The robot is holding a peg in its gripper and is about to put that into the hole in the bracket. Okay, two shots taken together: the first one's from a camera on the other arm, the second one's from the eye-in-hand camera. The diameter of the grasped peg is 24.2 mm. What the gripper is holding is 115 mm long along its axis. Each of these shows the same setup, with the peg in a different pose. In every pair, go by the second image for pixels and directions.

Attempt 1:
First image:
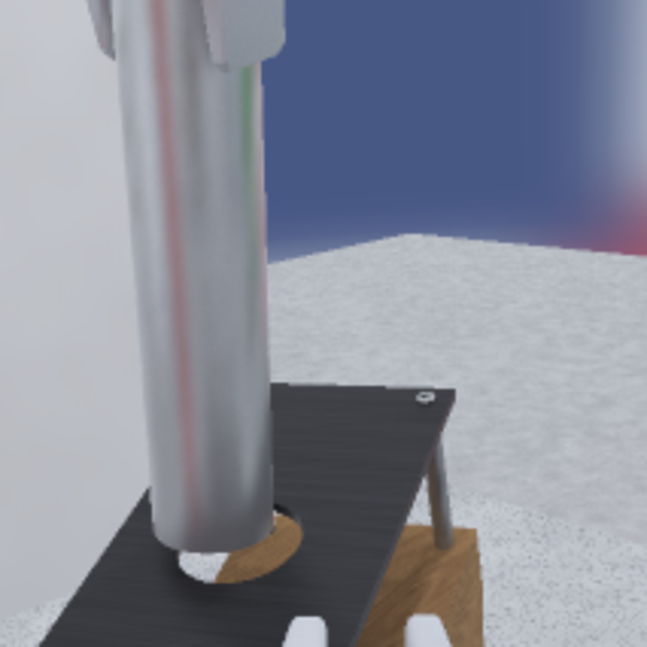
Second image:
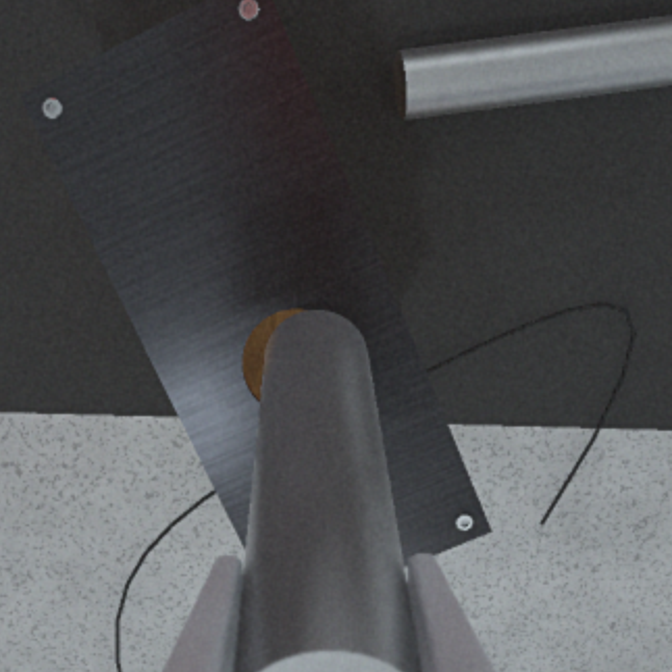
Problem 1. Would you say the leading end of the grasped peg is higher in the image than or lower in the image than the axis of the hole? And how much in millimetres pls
higher, 1.6 mm
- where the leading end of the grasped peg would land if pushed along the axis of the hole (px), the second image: (316, 357)
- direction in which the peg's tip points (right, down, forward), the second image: [0.00, -0.50, 0.87]

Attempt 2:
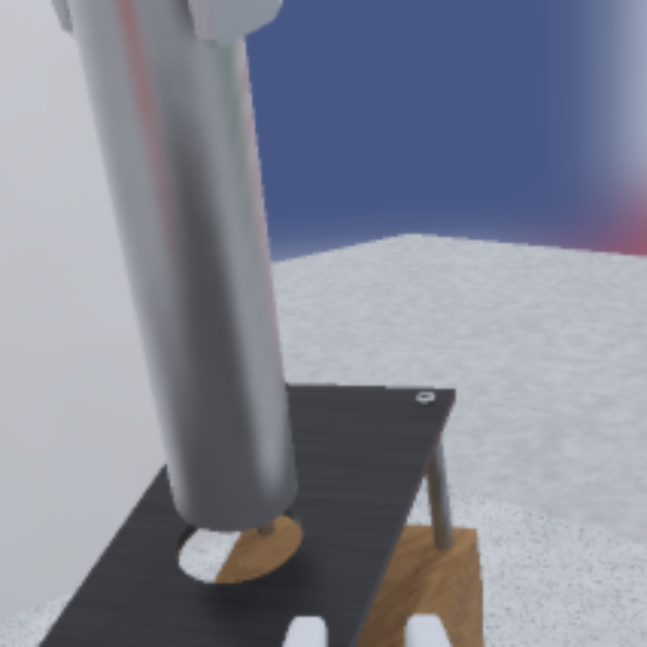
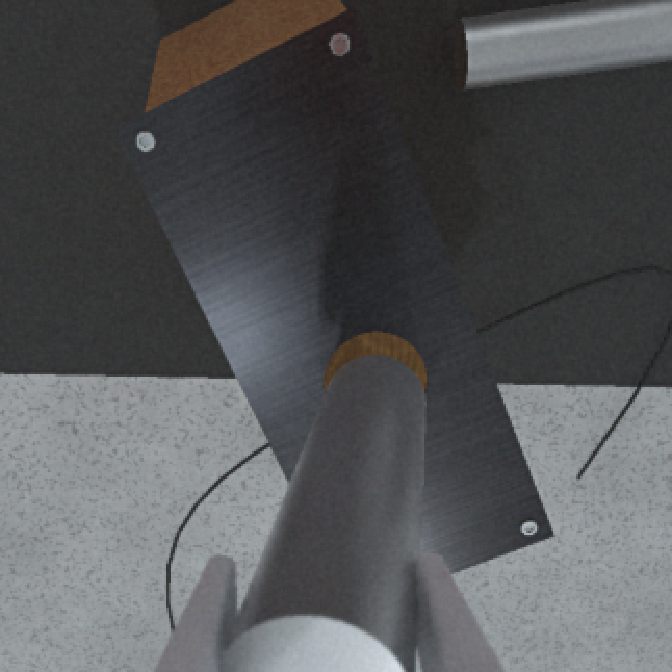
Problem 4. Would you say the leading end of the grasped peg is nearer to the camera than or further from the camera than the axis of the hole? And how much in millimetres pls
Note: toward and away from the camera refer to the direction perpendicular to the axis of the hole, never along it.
further, 1.7 mm
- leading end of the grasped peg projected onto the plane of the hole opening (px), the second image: (372, 390)
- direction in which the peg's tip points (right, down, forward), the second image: [0.14, -0.38, 0.91]

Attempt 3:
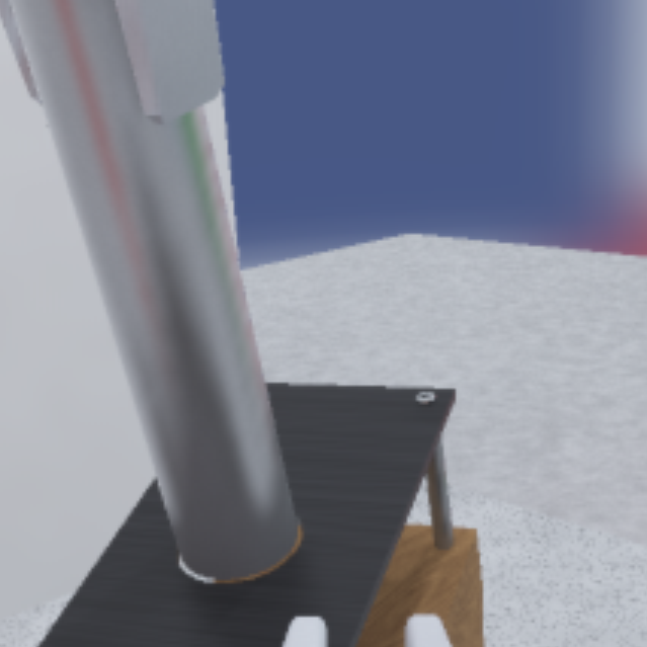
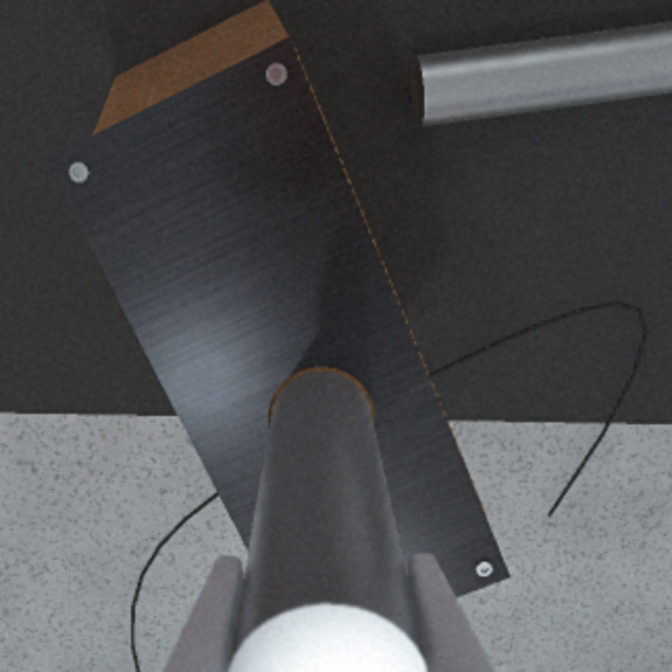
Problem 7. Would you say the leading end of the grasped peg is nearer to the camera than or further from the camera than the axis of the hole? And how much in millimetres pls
0.0 mm
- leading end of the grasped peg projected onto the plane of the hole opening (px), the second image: (321, 419)
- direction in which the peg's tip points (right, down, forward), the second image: [0.01, -0.34, 0.94]

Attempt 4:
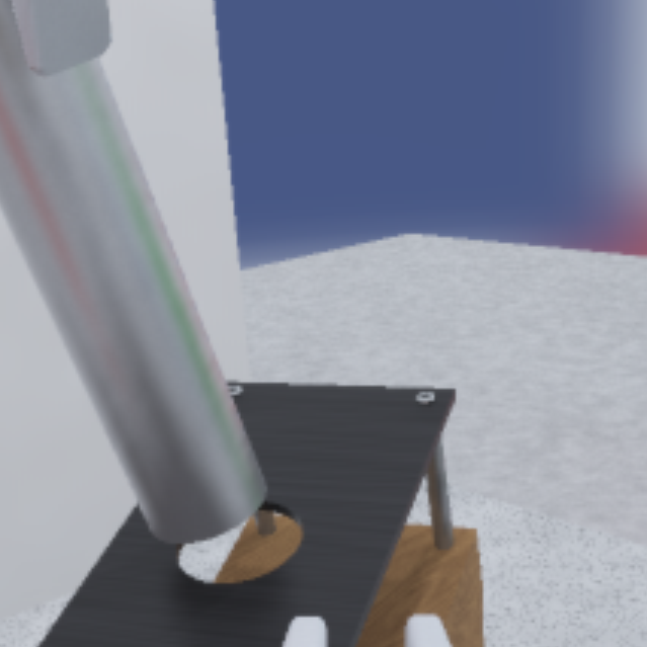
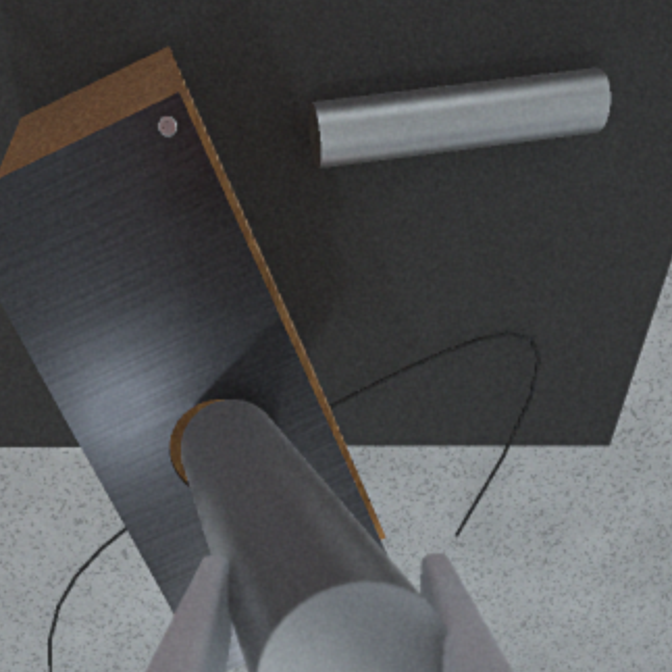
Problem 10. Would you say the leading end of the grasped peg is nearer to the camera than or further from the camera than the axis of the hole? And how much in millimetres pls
nearer, 3.3 mm
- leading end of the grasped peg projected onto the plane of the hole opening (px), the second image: (230, 437)
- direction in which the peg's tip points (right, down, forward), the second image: [-0.21, -0.26, 0.94]

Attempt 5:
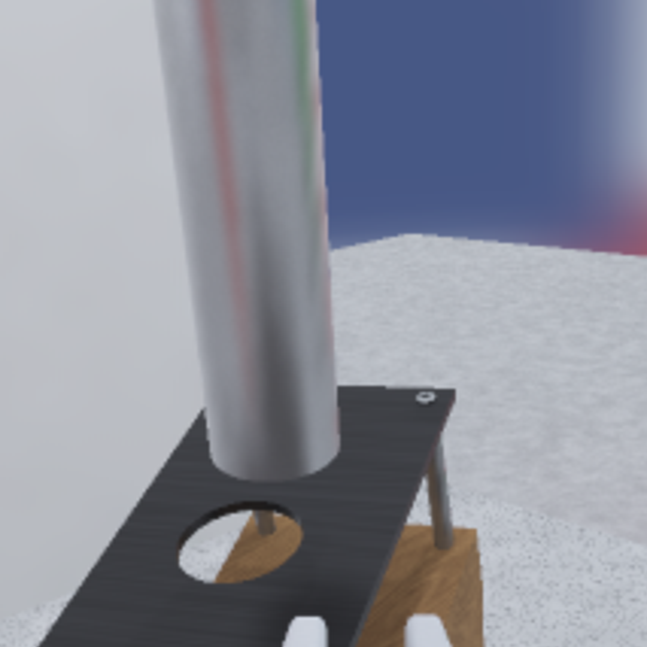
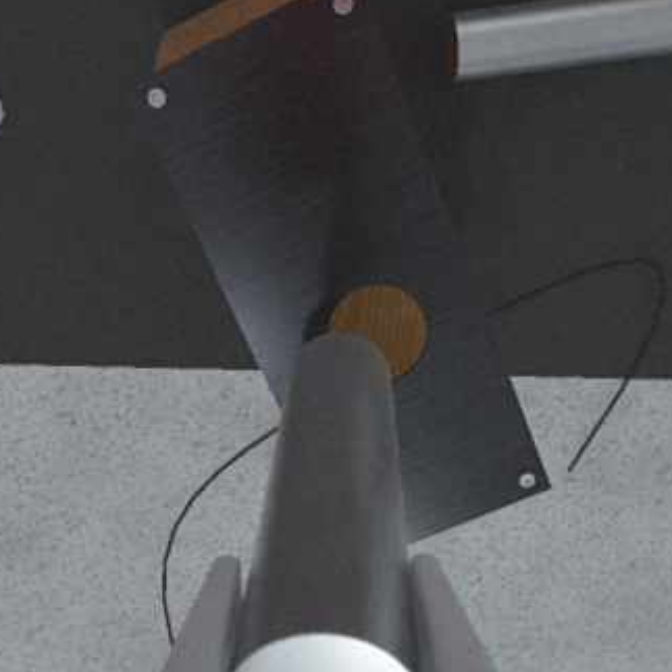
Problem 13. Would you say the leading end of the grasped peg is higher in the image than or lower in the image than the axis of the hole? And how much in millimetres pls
lower, 6.2 mm
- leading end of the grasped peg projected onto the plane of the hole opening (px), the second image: (337, 359)
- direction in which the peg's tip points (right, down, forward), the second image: [0.06, -0.44, 0.89]
